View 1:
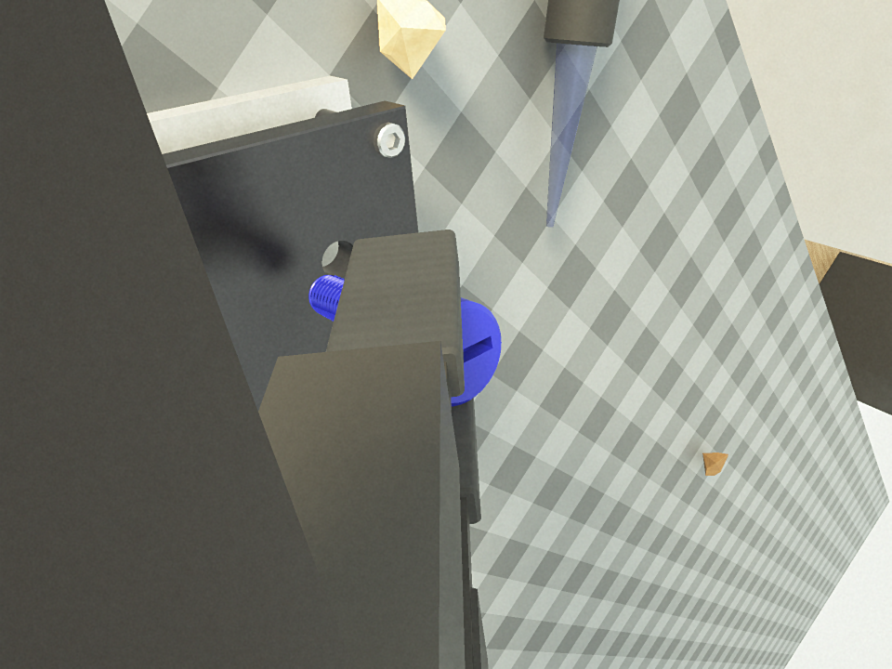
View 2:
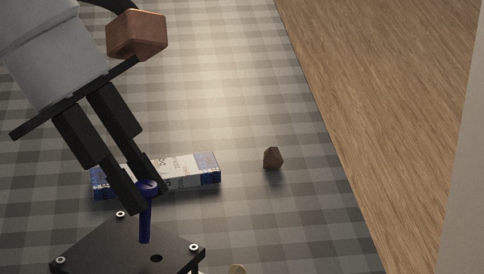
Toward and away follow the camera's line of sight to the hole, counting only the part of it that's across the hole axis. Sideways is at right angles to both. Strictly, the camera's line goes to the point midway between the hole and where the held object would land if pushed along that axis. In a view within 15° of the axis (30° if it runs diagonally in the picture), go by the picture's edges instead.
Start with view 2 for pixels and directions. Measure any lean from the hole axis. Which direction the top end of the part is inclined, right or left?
It is inclined to the right.

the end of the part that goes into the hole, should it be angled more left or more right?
right

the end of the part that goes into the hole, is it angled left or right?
left

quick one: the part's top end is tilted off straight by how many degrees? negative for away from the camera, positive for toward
-7°

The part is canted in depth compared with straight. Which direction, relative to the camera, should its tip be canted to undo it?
Away from the camera

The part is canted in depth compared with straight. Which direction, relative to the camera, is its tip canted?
Toward the camera

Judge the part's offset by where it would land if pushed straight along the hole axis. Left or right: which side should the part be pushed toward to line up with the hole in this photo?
right

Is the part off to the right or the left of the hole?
It's off to the left.

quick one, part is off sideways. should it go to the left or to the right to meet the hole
to the right

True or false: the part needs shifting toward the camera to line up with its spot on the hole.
True

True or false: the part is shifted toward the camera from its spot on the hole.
False
